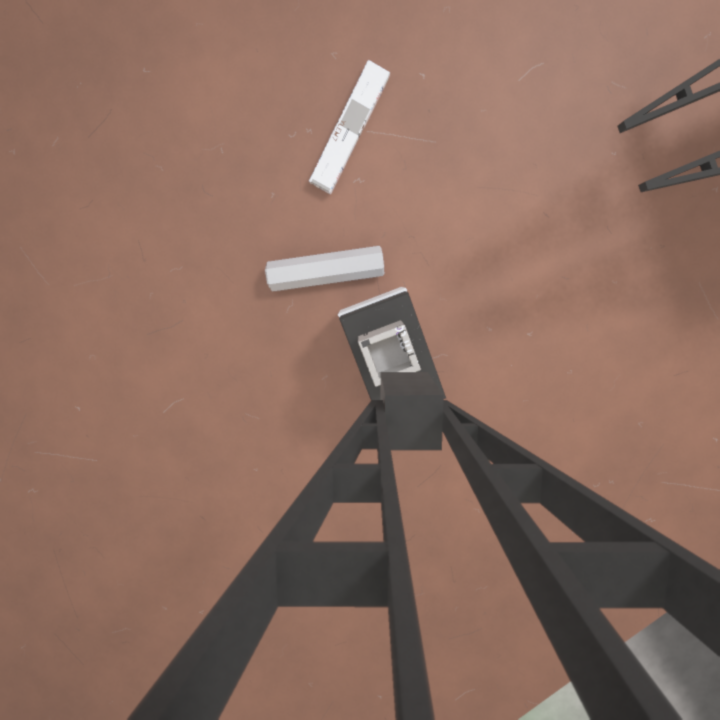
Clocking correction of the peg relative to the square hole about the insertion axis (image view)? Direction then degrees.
CCW 21 deg
